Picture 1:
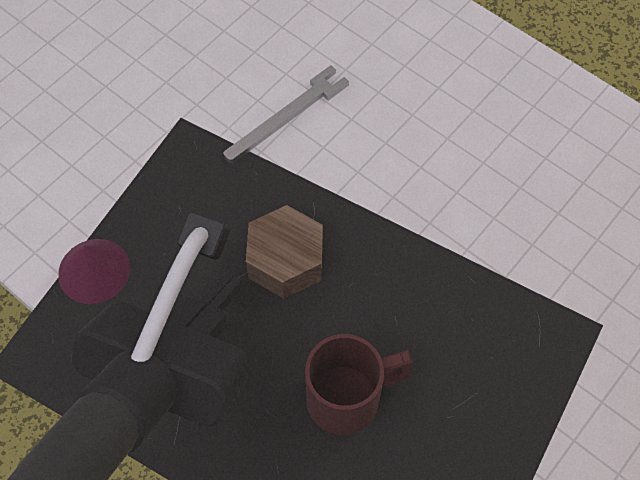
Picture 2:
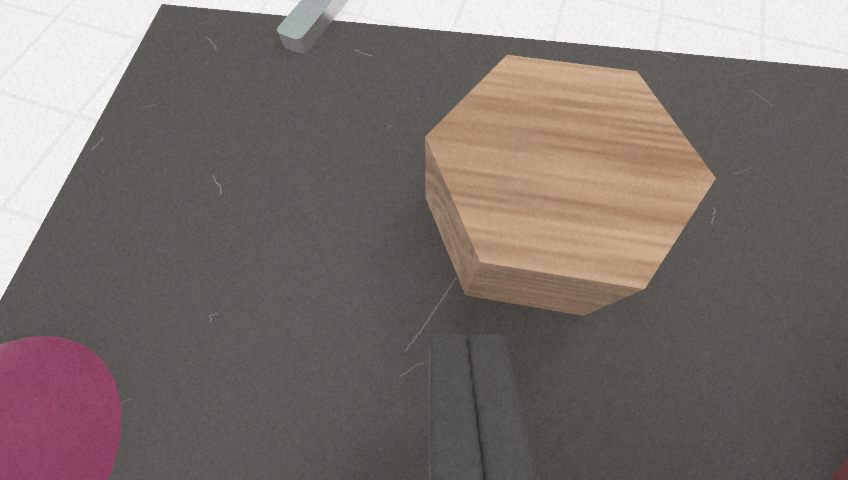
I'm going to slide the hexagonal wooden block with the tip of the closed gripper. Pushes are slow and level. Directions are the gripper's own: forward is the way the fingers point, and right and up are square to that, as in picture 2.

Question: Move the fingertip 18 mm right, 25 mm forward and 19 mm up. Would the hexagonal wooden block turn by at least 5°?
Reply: No.

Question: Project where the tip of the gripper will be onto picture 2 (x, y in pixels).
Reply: [524, 237]

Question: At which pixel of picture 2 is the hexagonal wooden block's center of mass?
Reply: [546, 189]

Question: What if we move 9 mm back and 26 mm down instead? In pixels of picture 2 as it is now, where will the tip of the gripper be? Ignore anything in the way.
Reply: [462, 445]

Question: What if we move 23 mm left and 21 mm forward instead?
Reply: [385, 296]
